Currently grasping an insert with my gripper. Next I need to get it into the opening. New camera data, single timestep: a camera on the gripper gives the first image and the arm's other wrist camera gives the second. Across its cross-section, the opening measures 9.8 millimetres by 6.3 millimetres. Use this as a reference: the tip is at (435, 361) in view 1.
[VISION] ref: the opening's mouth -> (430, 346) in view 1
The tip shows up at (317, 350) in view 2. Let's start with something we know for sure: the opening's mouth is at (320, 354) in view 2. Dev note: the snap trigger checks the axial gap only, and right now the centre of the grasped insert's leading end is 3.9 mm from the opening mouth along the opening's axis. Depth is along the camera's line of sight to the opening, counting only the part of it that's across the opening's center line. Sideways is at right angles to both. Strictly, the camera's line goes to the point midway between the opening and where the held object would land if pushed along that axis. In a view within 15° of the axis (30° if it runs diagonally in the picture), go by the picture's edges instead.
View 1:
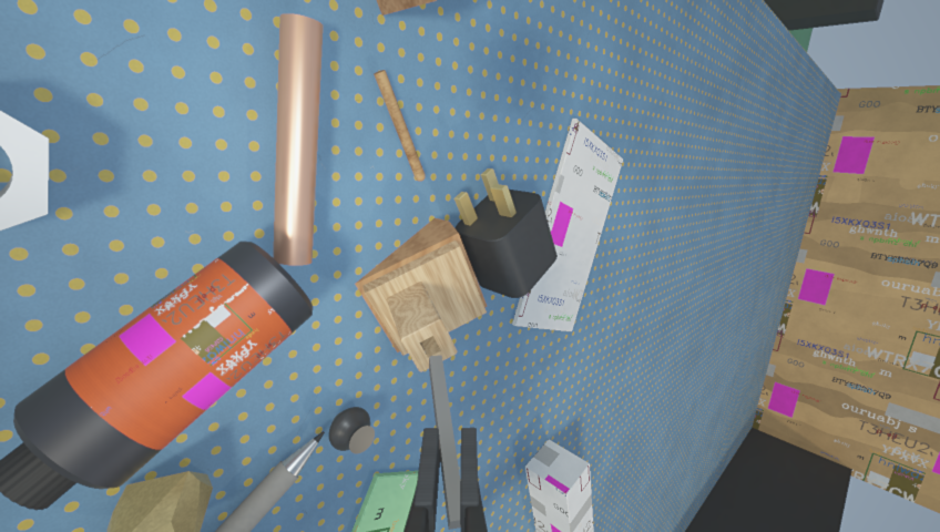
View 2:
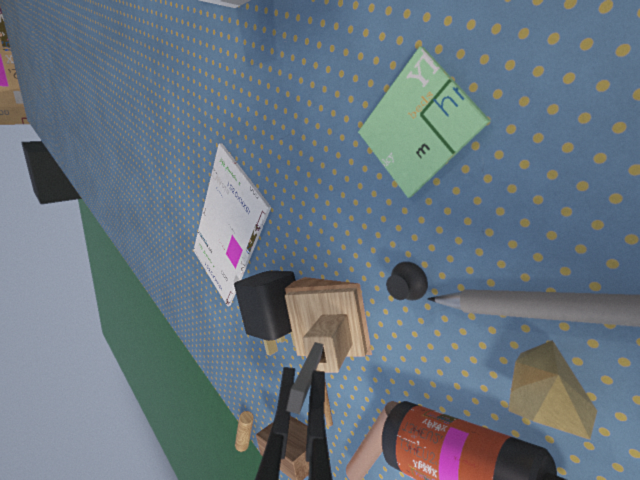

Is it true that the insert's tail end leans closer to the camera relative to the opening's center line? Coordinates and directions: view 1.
no

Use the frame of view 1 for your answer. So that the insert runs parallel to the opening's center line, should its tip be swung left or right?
left

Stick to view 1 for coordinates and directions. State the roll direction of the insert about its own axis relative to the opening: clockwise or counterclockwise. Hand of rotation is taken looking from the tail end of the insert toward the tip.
clockwise

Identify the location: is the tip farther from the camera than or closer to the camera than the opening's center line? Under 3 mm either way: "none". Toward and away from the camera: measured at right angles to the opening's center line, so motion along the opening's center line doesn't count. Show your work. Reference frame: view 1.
View 1: tip at (435, 361), opening at (430, 346)
View 2: tip at (317, 350), opening at (320, 354)
Let g be the gap along the axis, d the offset away from view 1's camera, and s the offset to the right in view 1
s ≈ -0.6 mm
In view 1 it looks 6.3 mm out along the axis: 0.68 g + 0.74 d = 6.3
In view 2 it looks -1.2 mm out along the axis: 0.59 g - 0.65 d + 0.48 s = -1.2
Solving: g = 3.9 mm, d = 4.9 mm
=> farther

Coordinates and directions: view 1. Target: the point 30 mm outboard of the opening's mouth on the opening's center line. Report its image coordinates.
(453, 398)

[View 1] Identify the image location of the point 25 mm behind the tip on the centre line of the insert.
(442, 417)

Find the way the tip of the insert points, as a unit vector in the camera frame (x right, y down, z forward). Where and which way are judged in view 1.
[-0.17, -0.70, 0.70]

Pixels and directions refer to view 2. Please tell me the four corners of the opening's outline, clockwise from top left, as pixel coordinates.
(313, 346), (323, 346), (326, 363), (316, 362)

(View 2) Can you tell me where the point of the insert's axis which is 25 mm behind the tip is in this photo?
(310, 366)

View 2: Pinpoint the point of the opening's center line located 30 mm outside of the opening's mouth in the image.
(299, 386)

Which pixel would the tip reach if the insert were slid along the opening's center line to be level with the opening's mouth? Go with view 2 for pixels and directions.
(320, 346)

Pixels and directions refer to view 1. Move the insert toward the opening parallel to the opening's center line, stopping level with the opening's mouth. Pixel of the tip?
(432, 355)
